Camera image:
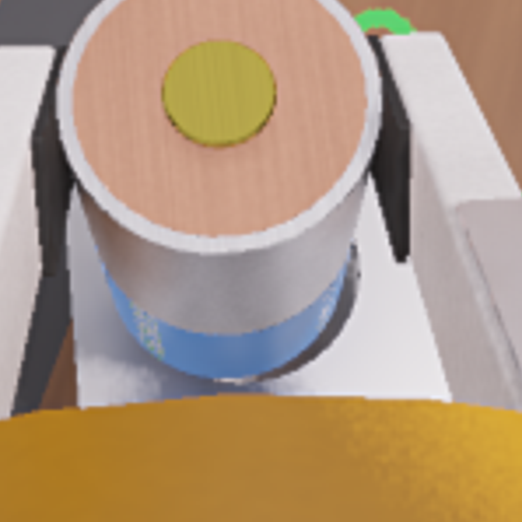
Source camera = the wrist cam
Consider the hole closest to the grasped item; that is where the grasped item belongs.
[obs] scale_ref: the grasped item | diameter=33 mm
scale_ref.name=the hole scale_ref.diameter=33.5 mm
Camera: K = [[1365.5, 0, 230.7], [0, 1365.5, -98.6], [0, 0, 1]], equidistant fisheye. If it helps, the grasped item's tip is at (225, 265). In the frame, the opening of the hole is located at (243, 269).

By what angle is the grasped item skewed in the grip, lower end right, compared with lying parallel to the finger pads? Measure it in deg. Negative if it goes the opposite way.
0
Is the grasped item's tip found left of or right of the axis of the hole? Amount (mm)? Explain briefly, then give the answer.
Lower end at (225, 265), hole at (243, 269)
Gap along the axis ≈ 3.0 mm
Pushed straight in, it lands at (225, 271)
Its miss has a component of 17.8 px left
Scale that way ≈ 7.0 px/mm
Offset = 17.8 / 7.0 = 2.5 mm
Answer: 2.5 mm left
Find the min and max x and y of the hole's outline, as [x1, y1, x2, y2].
[127, 161, 359, 382]
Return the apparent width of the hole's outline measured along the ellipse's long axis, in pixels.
233
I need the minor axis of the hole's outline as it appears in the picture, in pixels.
220
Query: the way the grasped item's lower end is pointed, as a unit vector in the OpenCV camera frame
[0.01, 0.52, 0.85]
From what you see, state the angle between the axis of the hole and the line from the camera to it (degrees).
16
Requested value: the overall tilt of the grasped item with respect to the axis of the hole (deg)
0
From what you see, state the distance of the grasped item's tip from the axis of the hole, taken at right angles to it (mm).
2.6
